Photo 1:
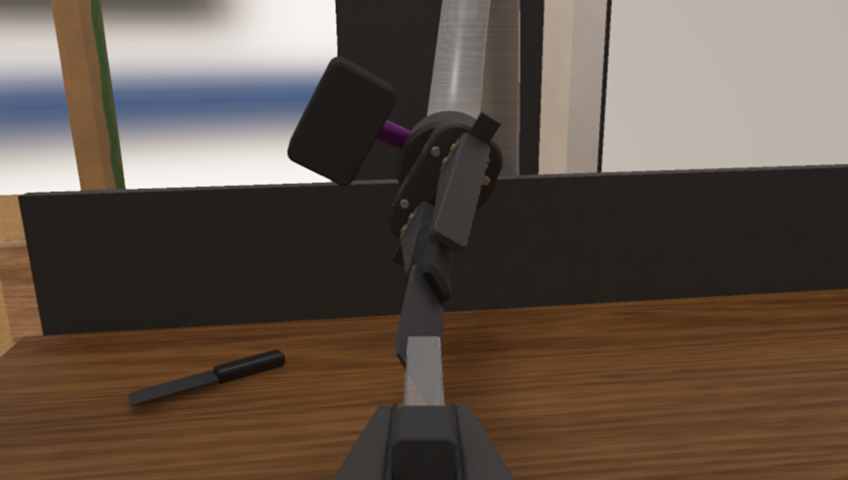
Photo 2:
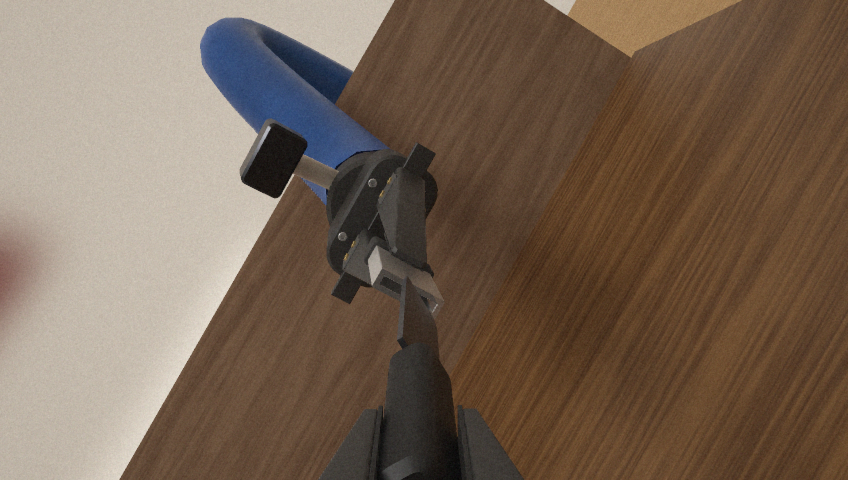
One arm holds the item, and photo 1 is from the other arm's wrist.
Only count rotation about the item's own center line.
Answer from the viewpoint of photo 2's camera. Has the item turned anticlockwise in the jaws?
Yes
